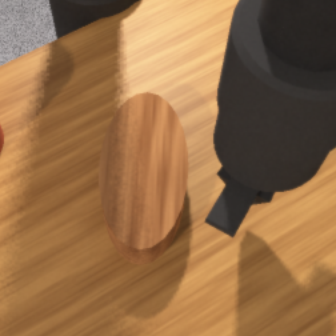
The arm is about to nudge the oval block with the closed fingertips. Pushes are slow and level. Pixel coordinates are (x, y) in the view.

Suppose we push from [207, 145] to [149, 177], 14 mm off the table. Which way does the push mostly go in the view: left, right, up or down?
left

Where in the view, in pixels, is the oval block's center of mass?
[143, 176]

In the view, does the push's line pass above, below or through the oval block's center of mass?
Through it

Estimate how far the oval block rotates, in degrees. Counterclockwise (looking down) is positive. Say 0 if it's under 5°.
0
